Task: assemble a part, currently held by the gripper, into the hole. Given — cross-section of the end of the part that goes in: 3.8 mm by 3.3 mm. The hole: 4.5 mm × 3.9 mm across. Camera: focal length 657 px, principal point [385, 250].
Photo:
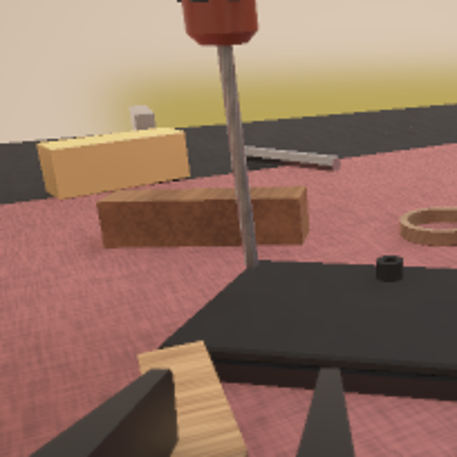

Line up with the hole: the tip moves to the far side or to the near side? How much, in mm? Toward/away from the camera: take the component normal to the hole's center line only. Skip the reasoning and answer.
7.6 mm to the far side
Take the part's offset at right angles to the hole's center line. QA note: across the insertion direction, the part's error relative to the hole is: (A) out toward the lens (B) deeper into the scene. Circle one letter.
A
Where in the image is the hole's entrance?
[389, 259]
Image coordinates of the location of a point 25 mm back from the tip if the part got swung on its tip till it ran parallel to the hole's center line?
[242, 179]
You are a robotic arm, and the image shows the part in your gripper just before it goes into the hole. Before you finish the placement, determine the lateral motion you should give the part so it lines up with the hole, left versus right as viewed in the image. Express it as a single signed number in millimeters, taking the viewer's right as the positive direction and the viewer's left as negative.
+39.9 mm
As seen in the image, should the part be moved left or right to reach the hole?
Right
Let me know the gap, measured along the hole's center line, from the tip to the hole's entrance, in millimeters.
3.7
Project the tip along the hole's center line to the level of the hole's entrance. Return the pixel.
[253, 278]
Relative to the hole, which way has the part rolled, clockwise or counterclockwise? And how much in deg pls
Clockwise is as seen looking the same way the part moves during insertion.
Can't tell exactly from this view: probably between 27° clockwise and 49° counterclockwise. I'd look again from closer, or from another side.
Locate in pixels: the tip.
[252, 266]
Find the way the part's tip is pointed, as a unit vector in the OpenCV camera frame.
[0.04, 0.93, 0.38]
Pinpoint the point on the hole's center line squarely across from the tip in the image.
[389, 248]
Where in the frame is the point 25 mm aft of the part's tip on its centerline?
[241, 180]
